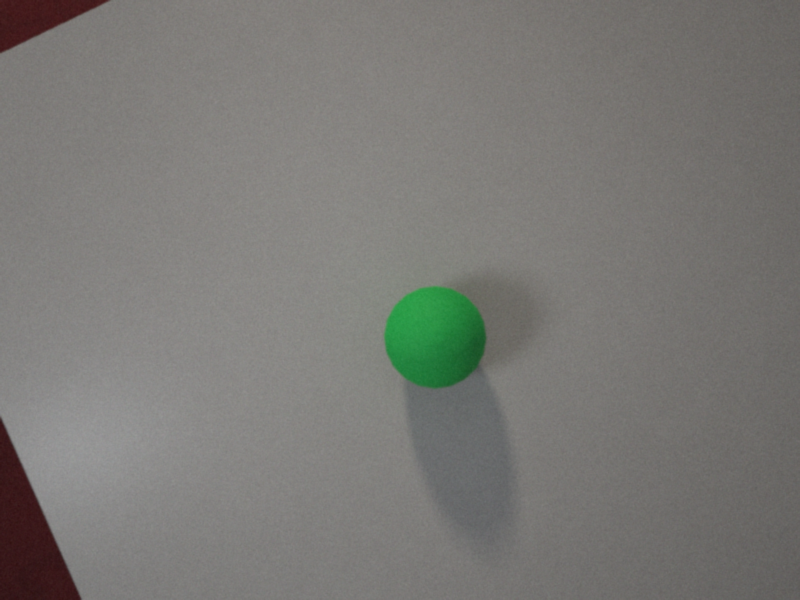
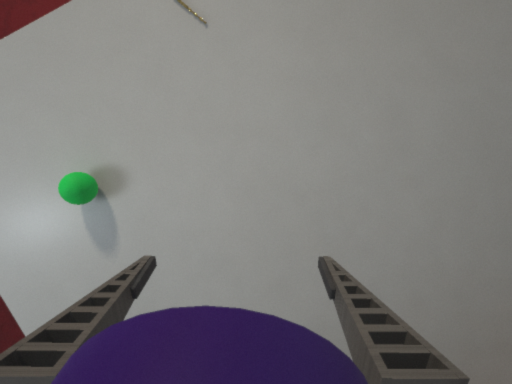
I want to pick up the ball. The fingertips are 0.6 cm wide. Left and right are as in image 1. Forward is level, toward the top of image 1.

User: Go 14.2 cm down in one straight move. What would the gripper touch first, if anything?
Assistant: Nothing
